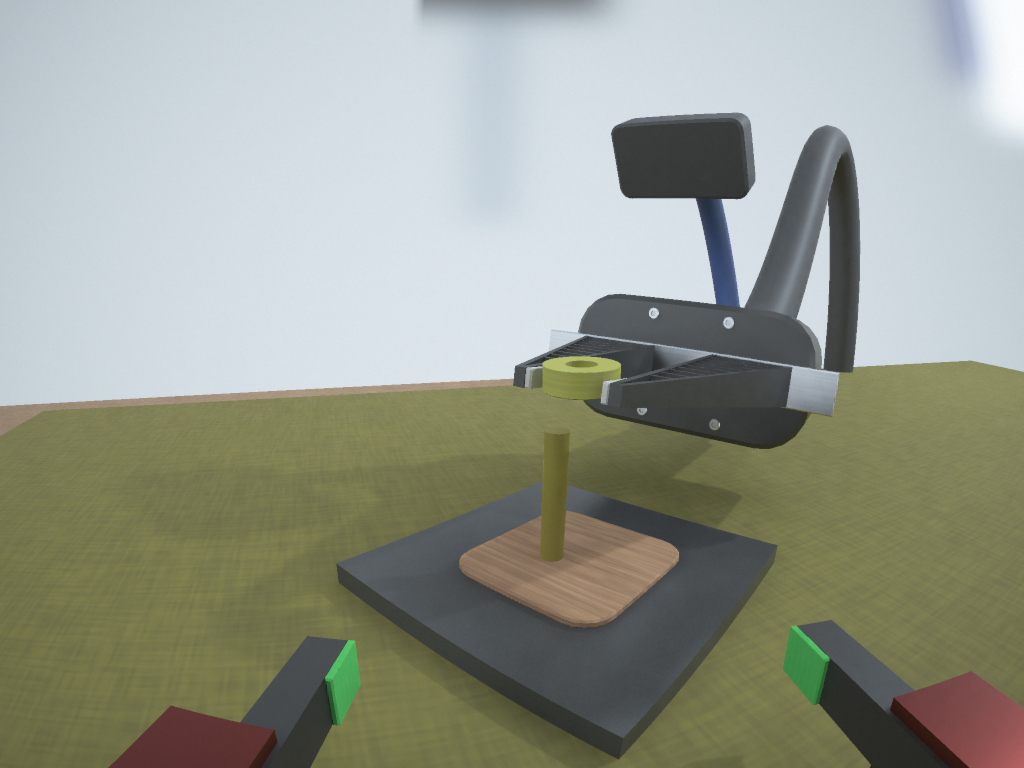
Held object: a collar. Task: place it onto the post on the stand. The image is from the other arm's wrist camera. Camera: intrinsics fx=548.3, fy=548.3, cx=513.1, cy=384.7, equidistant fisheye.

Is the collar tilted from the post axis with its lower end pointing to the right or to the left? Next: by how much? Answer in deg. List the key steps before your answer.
Lower end at (581, 389)
10 mm back along its center line: (581, 354)
If it were straight, that would be at (582, 354)
The difference has a component of 1.0 px to the left
At about 3.65 px/mm, that's 1.0 / 3.65 = 0.3 mm
Its top leans asin(0.3 / 10) = 2° that way, so its lower end points to the right
Final answer: 2 deg right
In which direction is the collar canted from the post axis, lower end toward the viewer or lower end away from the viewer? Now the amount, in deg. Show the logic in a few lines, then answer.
If it were straight, the collar would be seen about 78° from end-on
It's seen about 75° from end-on
Its top leans 78 - 75 = 3° toward the viewer, so its lower end points away from the viewer
Final answer: 3 deg away
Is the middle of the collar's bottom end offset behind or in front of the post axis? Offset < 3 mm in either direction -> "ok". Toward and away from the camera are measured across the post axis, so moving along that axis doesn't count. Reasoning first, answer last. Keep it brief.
Lower end at (581, 389), post at (557, 430)
Gap along the axis ≈ 13.5 mm
Pushed straight on, it lands at (579, 436)
Its miss has a component of 5.2 px toward the viewer
Scale that way ≈ 0.98 px/mm
Offset = 5.2 / 0.98 = 5.3 mm
Final answer: In front
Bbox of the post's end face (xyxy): [544, 427, 570, 434]
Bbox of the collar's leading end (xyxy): [542, 380, 619, 400]
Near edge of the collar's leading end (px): (581, 400)
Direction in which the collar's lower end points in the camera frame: [0.02, 0.97, 0.24]
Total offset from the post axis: 8.3 mm
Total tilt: 3 deg
